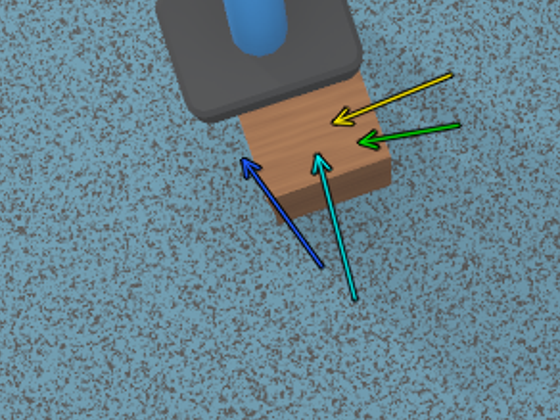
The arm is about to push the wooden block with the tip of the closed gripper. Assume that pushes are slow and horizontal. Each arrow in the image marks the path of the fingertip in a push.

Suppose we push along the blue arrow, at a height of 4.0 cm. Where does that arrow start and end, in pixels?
From [321, 266] to [243, 160]

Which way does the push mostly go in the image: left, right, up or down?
up

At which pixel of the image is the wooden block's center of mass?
[313, 138]

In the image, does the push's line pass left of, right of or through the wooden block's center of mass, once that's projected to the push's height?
Left of it

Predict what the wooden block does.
It slides, and turns clockwise by about 35° (seen from above).
